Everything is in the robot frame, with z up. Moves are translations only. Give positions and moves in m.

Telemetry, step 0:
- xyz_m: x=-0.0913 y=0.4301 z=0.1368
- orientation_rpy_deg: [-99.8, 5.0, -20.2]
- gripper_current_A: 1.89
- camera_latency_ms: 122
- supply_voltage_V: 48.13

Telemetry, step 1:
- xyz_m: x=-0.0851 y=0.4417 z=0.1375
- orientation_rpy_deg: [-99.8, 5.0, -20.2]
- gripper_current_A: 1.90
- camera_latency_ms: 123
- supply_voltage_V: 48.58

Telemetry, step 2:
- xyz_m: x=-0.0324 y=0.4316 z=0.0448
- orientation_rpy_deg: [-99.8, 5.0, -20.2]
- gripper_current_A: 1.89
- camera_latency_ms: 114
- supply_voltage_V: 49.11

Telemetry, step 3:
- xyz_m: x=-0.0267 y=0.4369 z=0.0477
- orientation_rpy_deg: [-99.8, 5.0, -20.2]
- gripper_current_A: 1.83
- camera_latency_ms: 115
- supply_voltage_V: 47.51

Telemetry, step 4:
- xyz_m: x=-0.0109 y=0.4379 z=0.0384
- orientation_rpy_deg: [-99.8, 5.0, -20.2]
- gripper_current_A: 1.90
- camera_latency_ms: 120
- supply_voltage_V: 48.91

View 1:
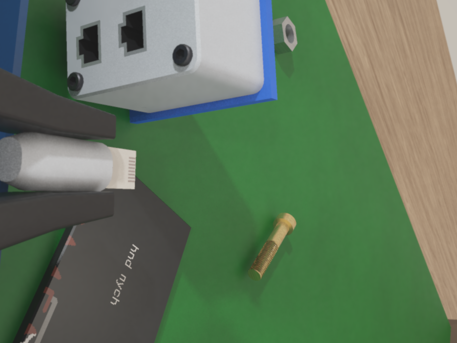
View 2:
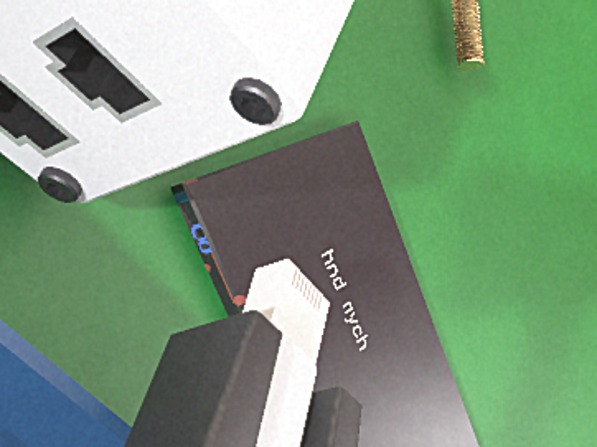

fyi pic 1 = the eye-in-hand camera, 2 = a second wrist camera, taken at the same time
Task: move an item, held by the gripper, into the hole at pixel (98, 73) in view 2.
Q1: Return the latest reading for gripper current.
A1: 1.90 A

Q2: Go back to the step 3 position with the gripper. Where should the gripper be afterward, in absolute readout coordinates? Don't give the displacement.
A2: x=-0.0267 y=0.4369 z=0.0477
